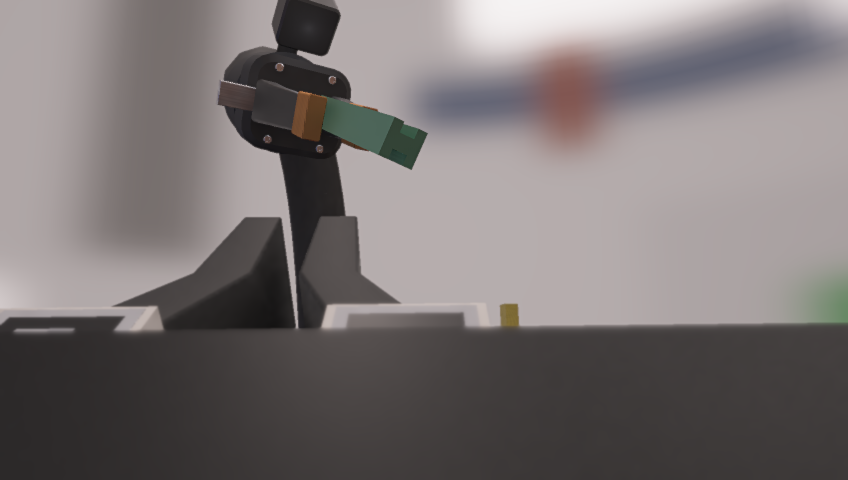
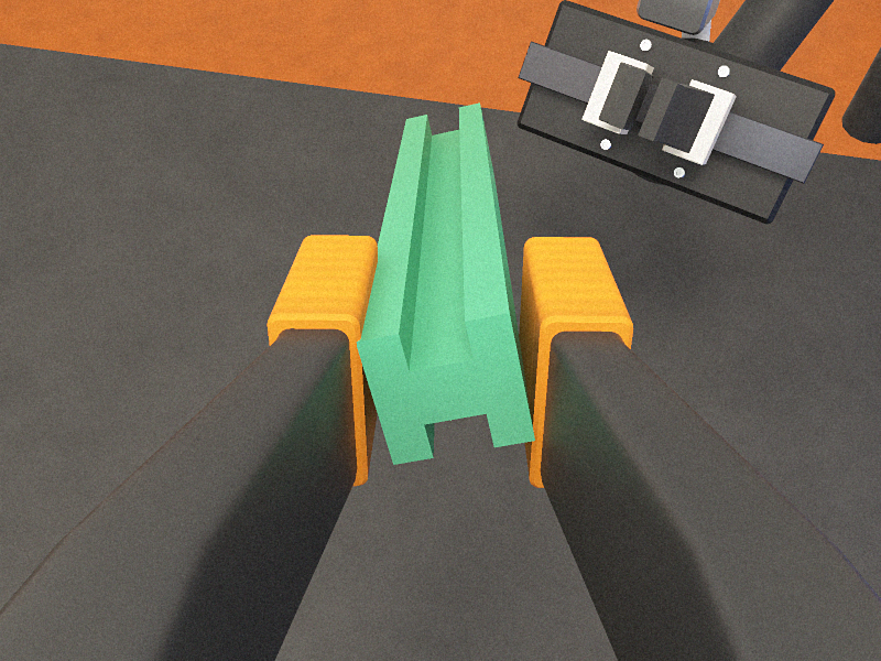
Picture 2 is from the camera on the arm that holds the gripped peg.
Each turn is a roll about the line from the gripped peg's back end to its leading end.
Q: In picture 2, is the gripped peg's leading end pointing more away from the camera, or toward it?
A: away

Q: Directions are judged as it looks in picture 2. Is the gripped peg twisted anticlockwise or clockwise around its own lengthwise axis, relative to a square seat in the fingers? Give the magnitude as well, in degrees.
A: 12.6° anticlockwise

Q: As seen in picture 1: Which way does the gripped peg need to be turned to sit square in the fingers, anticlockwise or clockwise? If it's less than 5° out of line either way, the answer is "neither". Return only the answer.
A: anticlockwise

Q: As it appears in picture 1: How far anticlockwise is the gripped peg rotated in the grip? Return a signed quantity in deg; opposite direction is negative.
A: -12.6

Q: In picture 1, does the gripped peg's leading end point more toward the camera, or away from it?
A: toward

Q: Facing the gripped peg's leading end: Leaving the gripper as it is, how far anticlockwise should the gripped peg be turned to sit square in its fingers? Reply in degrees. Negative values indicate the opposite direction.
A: 12.6
